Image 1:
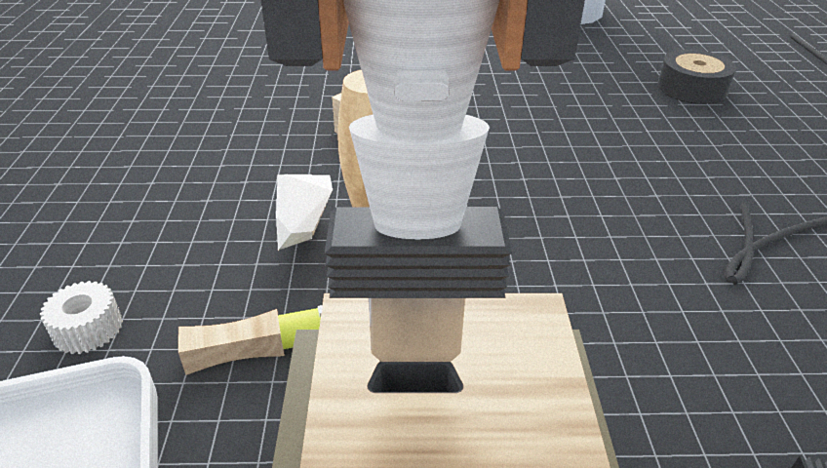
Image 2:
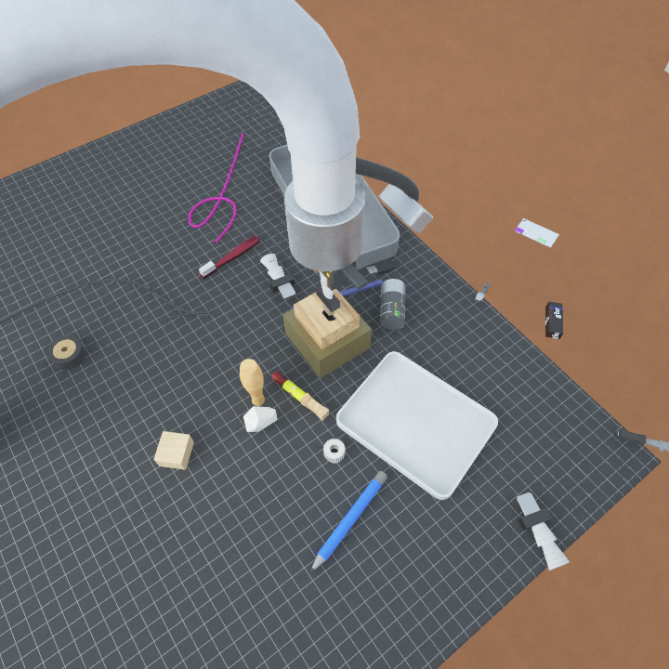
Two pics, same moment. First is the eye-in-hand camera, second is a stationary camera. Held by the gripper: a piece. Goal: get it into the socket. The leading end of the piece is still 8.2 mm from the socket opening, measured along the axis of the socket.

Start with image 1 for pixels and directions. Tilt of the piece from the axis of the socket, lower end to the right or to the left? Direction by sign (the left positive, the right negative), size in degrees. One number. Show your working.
Lower end at [415, 350]
50 mm back along its center line: [418, 144]
If it were straight, that would be at [419, 144]
The difference has a component of 0.6 px to the left
At about 6.2 px/mm, that's 0.6 / 6.2 = 0.1 mm
Its top leans asin(0.1 / 50) = 0° that way
So: 0
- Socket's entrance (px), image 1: [415, 375]
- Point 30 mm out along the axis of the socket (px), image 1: [417, 273]
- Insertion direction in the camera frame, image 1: [0.00, 0.78, 0.62]
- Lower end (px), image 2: [328, 311]
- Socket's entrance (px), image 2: [328, 315]
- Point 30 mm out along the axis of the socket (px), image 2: [327, 300]
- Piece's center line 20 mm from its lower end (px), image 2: [328, 301]
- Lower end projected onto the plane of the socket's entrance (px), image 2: [328, 315]
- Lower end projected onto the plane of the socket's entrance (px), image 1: [415, 375]
